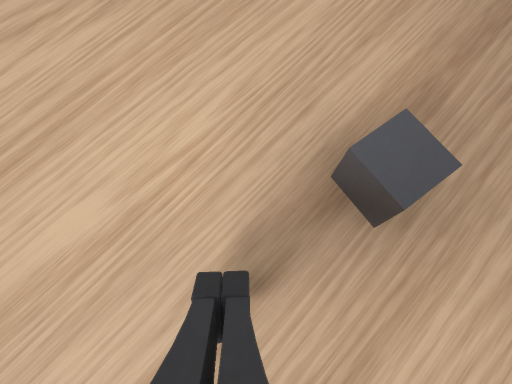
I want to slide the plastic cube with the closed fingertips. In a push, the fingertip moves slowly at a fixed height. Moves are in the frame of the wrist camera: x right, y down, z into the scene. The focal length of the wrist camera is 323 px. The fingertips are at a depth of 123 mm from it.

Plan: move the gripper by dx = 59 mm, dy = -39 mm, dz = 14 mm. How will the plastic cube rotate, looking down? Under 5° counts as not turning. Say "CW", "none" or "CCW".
none

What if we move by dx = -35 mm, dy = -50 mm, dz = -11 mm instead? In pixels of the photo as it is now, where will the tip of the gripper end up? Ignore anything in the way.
[121, 160]

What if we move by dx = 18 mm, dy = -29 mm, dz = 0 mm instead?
[271, 218]

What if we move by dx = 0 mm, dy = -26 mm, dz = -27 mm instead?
[215, 233]
